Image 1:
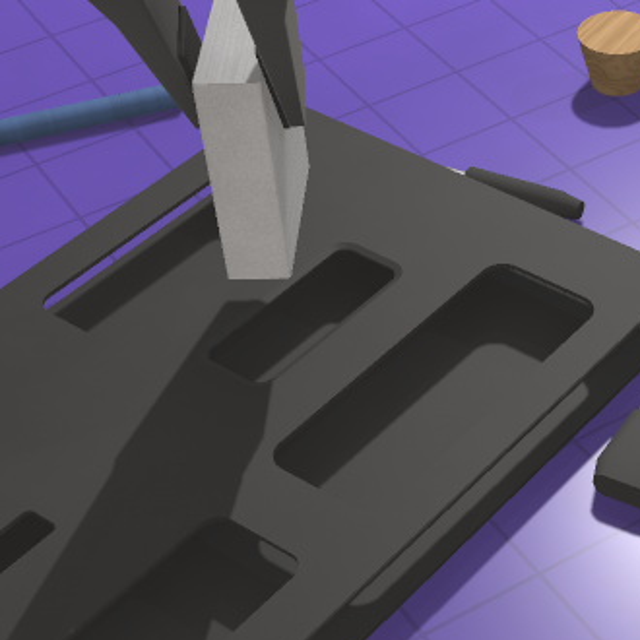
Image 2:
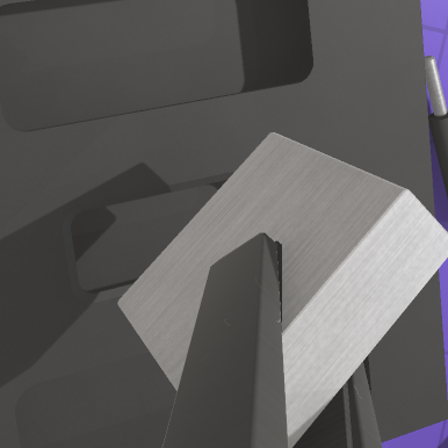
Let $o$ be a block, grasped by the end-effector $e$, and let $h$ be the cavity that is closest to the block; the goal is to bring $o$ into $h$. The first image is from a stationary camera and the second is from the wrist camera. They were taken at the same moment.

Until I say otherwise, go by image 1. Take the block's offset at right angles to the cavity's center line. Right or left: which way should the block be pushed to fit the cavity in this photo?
It should be pushed to the right.

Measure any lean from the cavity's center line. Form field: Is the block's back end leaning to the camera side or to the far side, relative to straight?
The back end leans 2° to the far side.

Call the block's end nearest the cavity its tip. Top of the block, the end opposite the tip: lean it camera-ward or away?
Camera-ward

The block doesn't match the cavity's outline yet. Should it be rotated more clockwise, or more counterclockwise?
It should be rotated more clockwise.

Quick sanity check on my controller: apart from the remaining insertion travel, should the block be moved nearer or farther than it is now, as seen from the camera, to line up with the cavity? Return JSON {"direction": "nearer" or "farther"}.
{"direction": "nearer"}

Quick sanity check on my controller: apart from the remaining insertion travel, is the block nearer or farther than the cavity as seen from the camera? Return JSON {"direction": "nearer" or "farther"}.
{"direction": "farther"}

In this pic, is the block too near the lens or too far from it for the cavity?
Too far
